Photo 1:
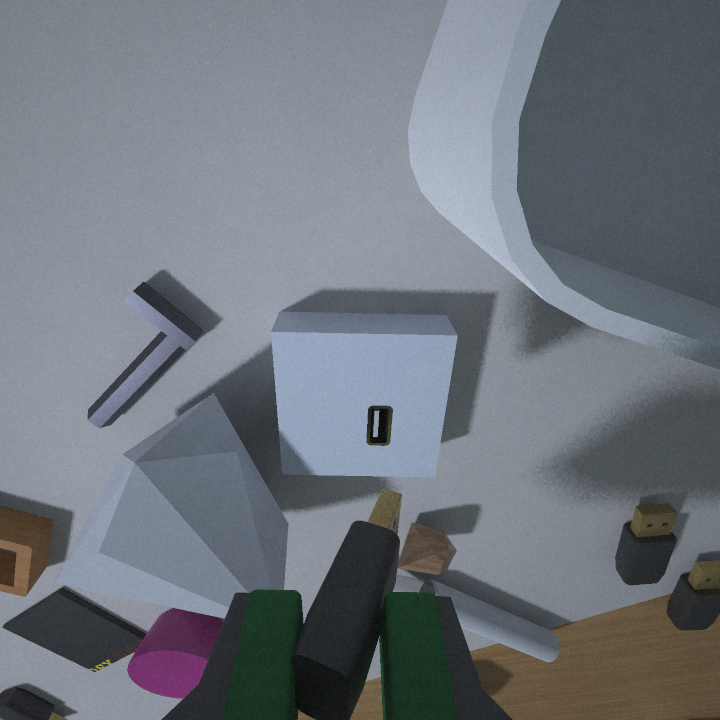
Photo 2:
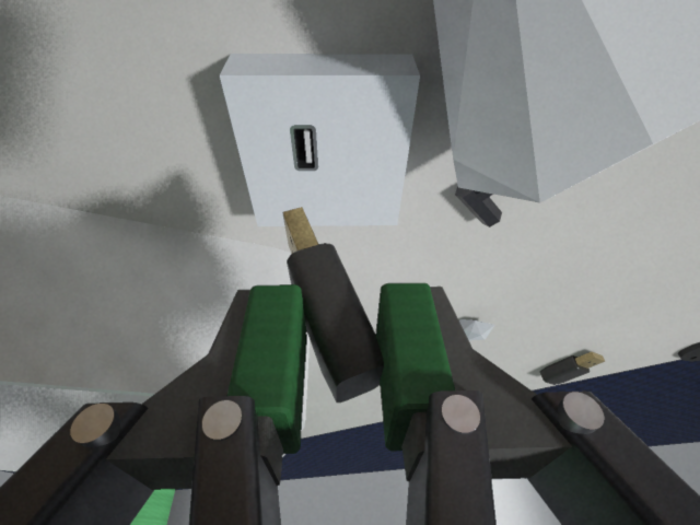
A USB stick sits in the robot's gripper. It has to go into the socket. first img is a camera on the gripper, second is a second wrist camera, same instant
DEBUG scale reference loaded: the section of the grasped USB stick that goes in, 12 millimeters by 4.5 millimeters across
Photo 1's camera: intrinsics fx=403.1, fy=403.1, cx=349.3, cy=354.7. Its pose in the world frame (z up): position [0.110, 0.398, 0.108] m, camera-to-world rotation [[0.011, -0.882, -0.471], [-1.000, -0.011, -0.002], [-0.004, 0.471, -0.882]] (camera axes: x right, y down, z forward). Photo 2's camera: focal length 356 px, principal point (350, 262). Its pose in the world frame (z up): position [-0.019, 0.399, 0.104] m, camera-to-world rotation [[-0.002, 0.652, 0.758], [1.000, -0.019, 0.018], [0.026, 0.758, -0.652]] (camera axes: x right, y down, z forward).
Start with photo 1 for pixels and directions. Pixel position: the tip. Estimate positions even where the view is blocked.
(390, 511)
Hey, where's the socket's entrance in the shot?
(379, 426)
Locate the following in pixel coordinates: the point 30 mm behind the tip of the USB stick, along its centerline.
(340, 639)
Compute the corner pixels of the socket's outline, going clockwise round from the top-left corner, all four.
(371, 408), (389, 408), (386, 443), (369, 442)
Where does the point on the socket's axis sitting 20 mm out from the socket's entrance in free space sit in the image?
(384, 476)
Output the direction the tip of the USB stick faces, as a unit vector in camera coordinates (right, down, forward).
[0.35, -0.34, 0.87]
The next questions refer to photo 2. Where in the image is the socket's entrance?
(304, 149)
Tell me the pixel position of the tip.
(294, 226)
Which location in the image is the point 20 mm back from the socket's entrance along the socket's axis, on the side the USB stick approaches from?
(300, 194)
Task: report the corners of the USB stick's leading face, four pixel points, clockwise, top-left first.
(281, 211), (302, 205), (306, 240), (288, 245)
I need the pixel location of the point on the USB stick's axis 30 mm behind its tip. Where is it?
(343, 344)
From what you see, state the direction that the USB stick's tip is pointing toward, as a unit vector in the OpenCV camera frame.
[-0.37, -0.77, 0.52]
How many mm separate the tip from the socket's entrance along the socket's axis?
31.1 mm
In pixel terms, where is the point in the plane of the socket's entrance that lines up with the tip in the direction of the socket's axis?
(303, 150)
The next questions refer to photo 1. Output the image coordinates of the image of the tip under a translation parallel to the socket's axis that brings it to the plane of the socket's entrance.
(381, 424)
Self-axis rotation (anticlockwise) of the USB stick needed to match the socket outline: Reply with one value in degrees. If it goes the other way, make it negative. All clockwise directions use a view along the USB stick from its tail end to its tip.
0
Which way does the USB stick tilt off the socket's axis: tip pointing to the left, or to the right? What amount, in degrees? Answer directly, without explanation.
right, 19°
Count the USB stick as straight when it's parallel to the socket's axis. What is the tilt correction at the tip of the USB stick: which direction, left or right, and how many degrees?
Left, 19°
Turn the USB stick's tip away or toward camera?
toward
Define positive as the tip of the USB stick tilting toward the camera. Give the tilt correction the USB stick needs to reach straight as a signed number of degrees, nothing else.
9
